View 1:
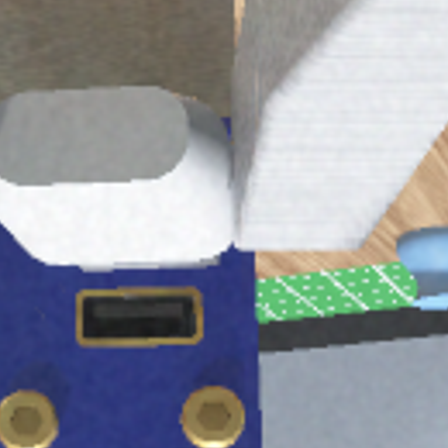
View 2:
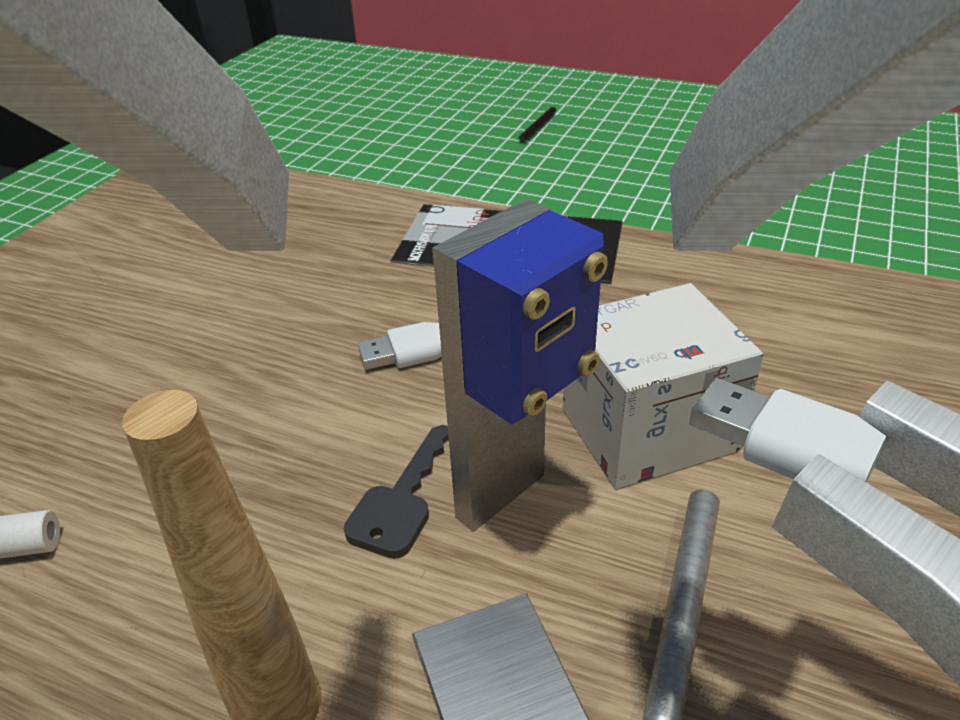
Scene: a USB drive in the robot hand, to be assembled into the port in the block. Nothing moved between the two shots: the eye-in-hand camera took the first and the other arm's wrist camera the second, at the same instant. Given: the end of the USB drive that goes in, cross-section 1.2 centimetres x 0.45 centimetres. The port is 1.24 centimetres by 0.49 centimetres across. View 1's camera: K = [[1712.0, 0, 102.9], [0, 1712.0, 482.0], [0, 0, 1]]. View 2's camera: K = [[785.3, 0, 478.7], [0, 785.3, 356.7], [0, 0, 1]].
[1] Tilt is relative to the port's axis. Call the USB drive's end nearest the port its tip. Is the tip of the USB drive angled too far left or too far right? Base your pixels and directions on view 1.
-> Too far right
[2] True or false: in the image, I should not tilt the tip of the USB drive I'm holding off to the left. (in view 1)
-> False
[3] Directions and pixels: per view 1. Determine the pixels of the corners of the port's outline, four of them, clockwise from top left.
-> (82, 296), (194, 293), (196, 337), (83, 340)
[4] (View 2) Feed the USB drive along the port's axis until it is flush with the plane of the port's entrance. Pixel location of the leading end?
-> (555, 321)
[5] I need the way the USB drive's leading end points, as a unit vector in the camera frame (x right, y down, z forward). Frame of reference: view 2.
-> [-0.80, -0.33, 0.50]
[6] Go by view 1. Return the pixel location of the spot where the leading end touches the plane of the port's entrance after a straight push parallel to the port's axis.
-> (139, 337)
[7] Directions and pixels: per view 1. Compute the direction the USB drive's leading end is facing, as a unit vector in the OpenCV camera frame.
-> [0.16, 0.08, 0.98]
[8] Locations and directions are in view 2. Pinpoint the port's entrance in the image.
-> (555, 329)
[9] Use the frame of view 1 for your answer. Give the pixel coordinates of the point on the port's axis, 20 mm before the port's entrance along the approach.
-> (143, 272)
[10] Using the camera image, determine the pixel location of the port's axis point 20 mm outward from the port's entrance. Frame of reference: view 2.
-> (624, 367)
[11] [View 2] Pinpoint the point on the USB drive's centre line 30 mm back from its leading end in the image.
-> (856, 459)
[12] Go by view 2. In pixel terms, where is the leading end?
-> (702, 401)
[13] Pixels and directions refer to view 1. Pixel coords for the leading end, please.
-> (150, 243)
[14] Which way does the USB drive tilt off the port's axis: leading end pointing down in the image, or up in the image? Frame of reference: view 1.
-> Up
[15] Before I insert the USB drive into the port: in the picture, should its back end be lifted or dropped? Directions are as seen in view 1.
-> Lifted
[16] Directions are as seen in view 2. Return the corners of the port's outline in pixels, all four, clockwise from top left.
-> (537, 332), (573, 309), (572, 325), (537, 349)
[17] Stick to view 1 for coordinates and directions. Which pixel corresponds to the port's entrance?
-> (139, 316)
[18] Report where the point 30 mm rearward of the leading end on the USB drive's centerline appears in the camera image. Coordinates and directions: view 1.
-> (92, 148)
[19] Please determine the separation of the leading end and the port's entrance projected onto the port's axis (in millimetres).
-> 39.5 mm
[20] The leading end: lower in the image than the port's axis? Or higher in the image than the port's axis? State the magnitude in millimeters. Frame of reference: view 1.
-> Lower, 2.3 mm
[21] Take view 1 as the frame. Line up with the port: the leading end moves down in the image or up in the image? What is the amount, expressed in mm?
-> Up, 2.3 mm
